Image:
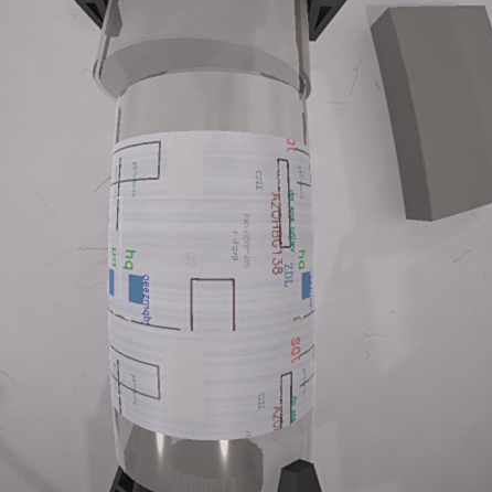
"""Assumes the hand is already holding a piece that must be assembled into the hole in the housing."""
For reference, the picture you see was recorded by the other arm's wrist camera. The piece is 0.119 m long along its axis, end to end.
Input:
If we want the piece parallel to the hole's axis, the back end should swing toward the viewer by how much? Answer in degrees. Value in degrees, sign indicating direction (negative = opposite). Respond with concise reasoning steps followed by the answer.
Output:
If it were straight, the piece would be seen about 69° from end-on
It's seen about 71° from end-on
Its back end leans 71 - 69 = 2° away from the viewer, so its leading end points toward the viewer
Answer: 2

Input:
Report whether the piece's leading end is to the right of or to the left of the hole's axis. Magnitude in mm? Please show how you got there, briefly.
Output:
Leading end at (212, 103), hole at (200, 91)
Gap along the axis ≈ 4.5 mm
Pushed straight in, it lands at (213, 89)
Its miss has a component of 12.1 px to the right
Scale that way ≈ 3.28 px/mm
Offset = 12.1 / 3.28 = 3.7 mm
Answer: Right, 3.7 mm

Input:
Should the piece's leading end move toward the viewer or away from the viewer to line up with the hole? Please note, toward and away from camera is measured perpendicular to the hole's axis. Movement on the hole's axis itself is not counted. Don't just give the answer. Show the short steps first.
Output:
Leading end at (212, 103), hole at (200, 91)
Gap along the axis ≈ 4.5 mm
Pushed straight in, it lands at (213, 89)
Its miss has a component of 3.0 px toward the viewer
Scale that way ≈ 1.3 px/mm
Offset = 3.0 / 1.3 = 2.3 mm
Answer: Away

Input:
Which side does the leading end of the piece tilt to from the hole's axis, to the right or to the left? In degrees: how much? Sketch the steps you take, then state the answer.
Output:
Leading end at (212, 103)
50 mm back along its center line: (211, 275)
If it were straight, that would be at (202, 276)
The difference has a component of 9.4 px to the right
At about 3.7 px/mm, that's 9.4 / 3.7 = 2.5 mm
Its back end leans asin(2.5 / 50) = 3° that way, so its leading end points to the left
Answer: Left, 3°
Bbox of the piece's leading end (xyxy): [125, 67, 299, 126]
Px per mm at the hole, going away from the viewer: 1.3
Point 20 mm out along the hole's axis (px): (196, 154)
